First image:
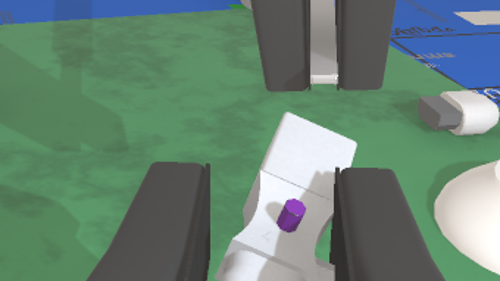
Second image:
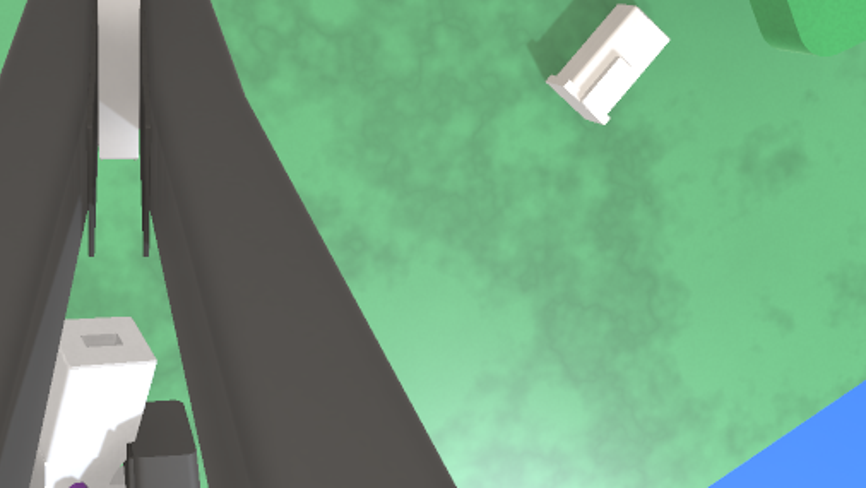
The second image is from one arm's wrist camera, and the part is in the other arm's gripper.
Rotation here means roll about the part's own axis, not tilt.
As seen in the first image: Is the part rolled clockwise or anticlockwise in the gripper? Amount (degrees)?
Clockwise, 17.6 deg
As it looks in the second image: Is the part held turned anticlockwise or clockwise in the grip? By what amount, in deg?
Anticlockwise, 17.6 deg
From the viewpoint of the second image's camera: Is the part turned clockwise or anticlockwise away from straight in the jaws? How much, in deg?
Anticlockwise, 17.6 deg
